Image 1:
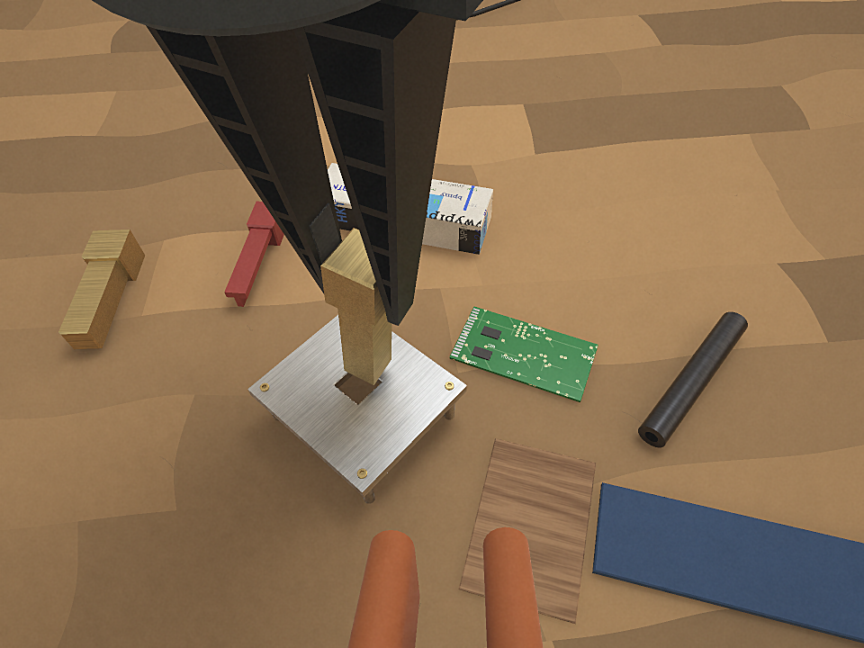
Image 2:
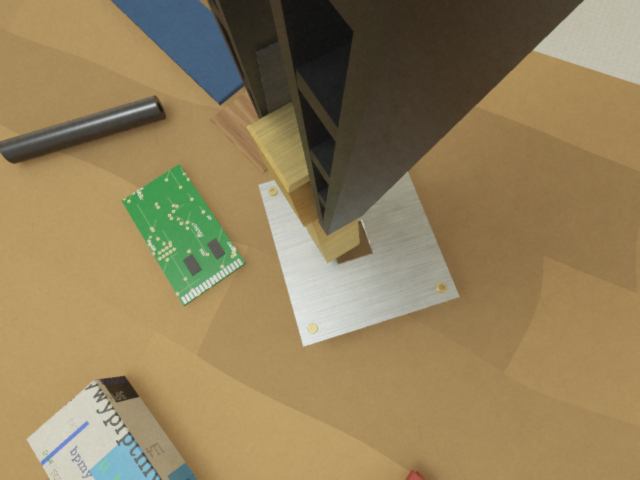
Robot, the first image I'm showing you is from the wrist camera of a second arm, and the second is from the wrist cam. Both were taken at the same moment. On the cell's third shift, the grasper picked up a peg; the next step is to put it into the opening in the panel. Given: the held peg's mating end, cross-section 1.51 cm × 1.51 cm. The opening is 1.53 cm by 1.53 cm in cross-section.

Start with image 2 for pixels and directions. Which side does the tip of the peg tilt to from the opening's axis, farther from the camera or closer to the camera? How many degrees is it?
closer, 3.6 deg
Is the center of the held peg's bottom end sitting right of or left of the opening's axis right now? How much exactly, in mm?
left, 6.5 mm
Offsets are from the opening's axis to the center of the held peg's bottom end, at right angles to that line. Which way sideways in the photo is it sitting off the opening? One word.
left
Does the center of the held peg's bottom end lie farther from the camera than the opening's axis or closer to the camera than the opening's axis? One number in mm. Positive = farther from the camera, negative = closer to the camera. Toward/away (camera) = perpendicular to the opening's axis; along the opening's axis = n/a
-1.1
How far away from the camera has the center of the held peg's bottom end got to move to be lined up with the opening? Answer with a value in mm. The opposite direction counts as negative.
+1.1
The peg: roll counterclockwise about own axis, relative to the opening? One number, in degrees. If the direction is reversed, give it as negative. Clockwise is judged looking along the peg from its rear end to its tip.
+13.9
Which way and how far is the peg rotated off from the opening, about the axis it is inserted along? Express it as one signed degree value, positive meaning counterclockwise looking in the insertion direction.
+13.9°
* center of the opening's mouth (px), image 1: (358, 383)
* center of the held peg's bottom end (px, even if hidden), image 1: (368, 366)
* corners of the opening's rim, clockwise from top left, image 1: (333, 384), (358, 362), (382, 381), (357, 404)
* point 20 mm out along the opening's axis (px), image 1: (352, 358)
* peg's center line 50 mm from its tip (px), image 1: (365, 295)
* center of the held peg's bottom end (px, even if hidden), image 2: (333, 239)
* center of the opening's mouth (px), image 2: (349, 241)
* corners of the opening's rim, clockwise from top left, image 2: (327, 230), (361, 219), (372, 252), (338, 263)
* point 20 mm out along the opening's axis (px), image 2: (350, 226)
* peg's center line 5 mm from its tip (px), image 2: (332, 235)
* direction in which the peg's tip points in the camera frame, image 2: [0.12, 0.34, 0.93]
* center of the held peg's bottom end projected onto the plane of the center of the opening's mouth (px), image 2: (334, 244)
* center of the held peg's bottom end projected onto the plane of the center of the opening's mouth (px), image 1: (369, 374)
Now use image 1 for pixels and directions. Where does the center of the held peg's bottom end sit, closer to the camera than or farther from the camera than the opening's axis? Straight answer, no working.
farther
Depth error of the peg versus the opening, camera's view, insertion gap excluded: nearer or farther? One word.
farther
